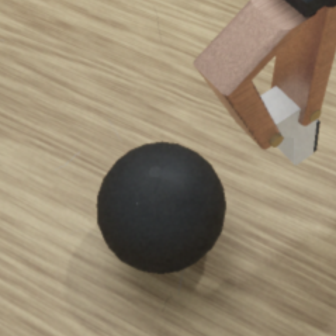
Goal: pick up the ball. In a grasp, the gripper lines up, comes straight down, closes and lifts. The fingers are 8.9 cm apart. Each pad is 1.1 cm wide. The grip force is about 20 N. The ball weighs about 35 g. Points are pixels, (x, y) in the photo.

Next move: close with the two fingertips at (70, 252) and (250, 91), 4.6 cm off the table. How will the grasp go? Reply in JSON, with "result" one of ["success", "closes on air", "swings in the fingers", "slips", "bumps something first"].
{"result": "slips"}
